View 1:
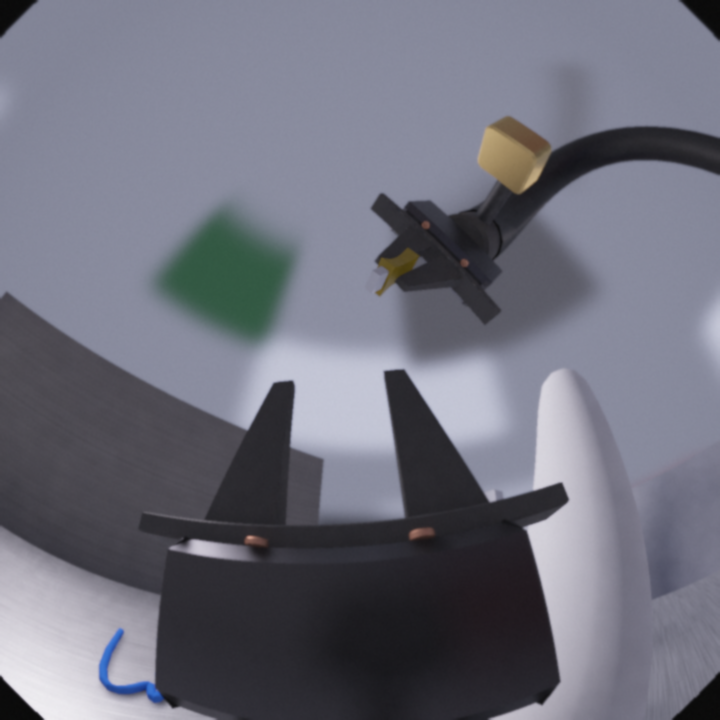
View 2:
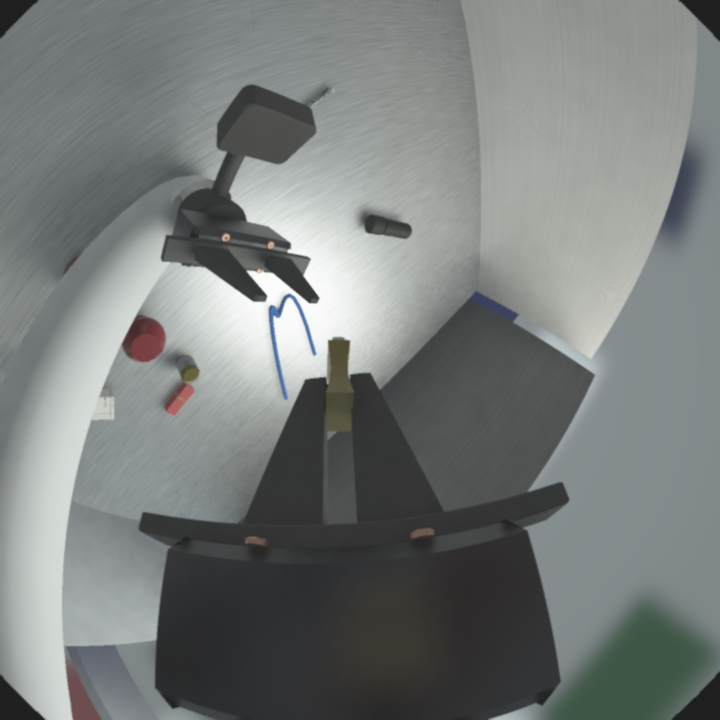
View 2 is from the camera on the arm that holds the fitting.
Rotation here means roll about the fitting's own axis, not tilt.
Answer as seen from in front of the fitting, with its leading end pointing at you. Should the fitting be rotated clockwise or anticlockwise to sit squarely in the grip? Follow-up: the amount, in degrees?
10° clockwise
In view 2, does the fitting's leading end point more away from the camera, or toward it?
Away
